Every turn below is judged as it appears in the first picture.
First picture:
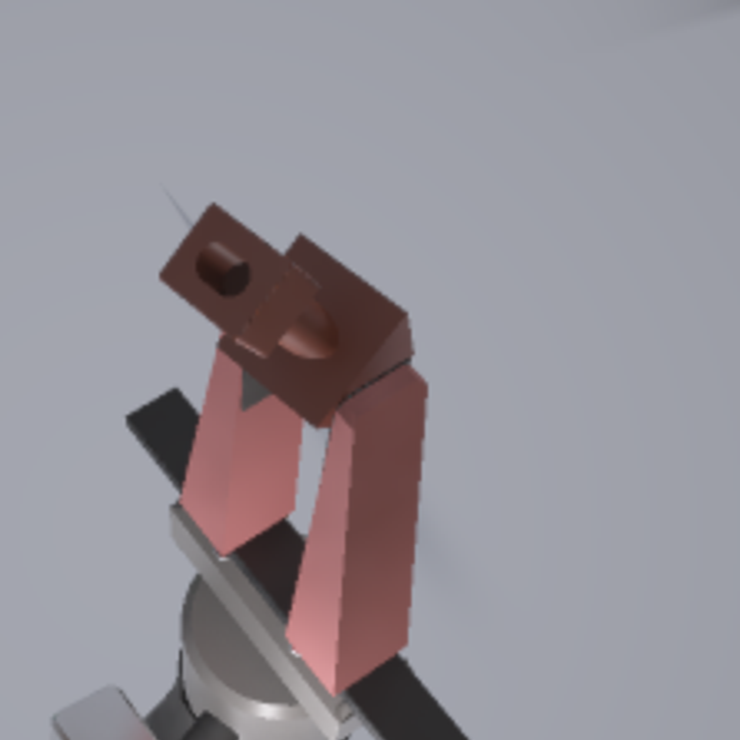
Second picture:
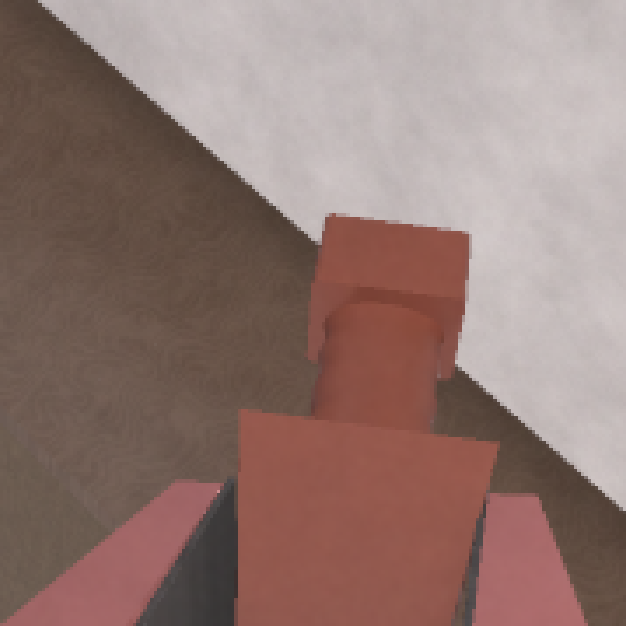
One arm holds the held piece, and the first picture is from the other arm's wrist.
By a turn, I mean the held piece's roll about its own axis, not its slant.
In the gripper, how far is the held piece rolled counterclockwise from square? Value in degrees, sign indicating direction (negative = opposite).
8

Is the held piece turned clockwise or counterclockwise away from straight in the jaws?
Counterclockwise
